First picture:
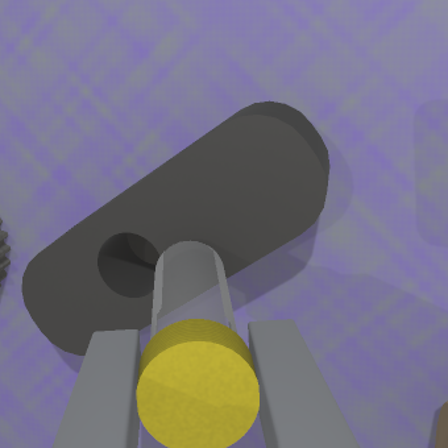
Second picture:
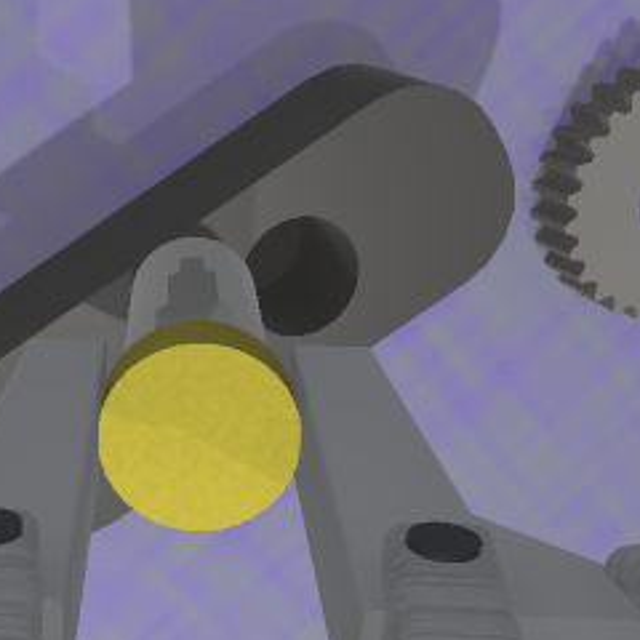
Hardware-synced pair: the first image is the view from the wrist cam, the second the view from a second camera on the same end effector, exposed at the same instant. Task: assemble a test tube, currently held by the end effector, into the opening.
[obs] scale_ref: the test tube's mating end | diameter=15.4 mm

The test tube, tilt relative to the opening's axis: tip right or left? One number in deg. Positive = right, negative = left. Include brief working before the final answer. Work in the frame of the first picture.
Tip at [189, 271]
30 mm back along its center line: [194, 340]
If it were straight, that would be at [148, 338]
The difference has a component of 44.7 px right
At about 5.53 px/mm, that's 44.7 / 5.53 = 8.1 mm
Its tail end leans asin(8.1 / 30) = 16° that way, so its tip points left
Answer: -16
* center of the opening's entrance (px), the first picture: [129, 265]
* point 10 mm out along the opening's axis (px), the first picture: [114, 282]
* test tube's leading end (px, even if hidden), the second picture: [193, 295]
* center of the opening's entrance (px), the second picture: [300, 277]
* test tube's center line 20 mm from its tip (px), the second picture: [195, 345]
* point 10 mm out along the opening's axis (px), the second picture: [329, 300]
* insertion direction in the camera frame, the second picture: [-0.21, -0.37, 0.91]
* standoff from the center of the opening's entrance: 3.3 mm
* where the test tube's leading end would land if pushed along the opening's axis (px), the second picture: [185, 287]
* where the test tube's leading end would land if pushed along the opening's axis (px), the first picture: [193, 266]
